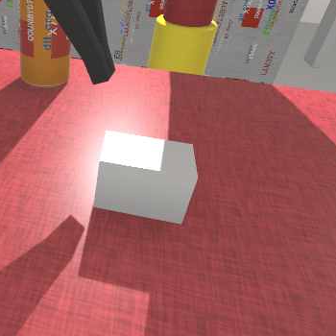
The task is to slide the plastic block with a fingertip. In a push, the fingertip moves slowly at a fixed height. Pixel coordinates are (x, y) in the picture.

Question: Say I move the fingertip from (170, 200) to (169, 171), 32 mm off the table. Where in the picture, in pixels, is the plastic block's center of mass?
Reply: (142, 175)

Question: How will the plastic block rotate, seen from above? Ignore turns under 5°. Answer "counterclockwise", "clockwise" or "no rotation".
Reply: counterclockwise
